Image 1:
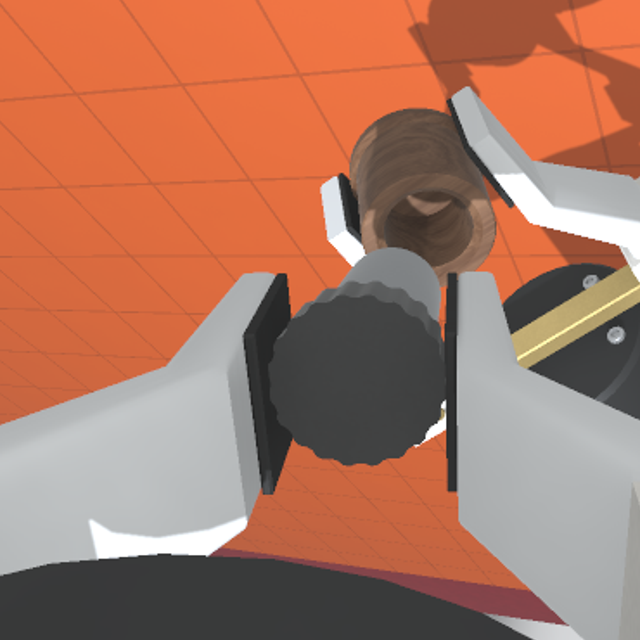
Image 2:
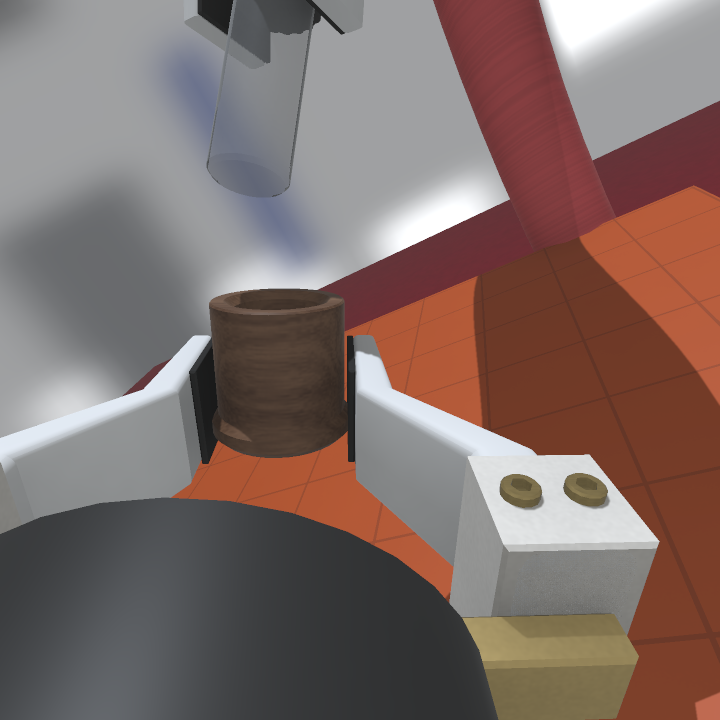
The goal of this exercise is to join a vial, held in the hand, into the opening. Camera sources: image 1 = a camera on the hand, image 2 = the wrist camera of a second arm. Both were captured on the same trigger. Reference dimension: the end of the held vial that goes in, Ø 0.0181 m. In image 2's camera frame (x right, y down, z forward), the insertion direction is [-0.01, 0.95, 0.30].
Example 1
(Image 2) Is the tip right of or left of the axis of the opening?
Left
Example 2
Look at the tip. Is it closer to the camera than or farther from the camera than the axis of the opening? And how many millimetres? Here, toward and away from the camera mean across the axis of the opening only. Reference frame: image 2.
9 mm farther
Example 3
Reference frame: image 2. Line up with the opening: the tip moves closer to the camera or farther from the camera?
Closer
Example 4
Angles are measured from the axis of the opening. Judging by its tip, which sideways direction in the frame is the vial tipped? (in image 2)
Left
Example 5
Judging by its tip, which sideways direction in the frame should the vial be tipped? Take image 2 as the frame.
Right
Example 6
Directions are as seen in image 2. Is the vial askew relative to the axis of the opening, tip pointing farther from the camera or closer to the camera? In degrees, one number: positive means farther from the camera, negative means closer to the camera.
-24
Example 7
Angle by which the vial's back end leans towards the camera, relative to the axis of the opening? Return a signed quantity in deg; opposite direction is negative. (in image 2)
-24
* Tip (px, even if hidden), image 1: [393, 294]
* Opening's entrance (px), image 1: [430, 234]
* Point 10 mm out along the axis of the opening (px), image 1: [435, 260]
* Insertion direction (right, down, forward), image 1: [-0.18, -0.60, 0.78]
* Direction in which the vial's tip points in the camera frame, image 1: [-0.05, -0.22, 0.97]
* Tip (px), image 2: [248, 180]
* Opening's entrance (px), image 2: [277, 299]
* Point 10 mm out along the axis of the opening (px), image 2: [275, 252]
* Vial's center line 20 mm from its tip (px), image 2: [261, 96]
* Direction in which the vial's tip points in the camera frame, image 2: [-0.11, 0.99, -0.13]
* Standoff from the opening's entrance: 25 mm
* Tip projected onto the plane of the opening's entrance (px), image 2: [254, 292]
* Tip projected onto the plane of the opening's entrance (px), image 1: [384, 225]
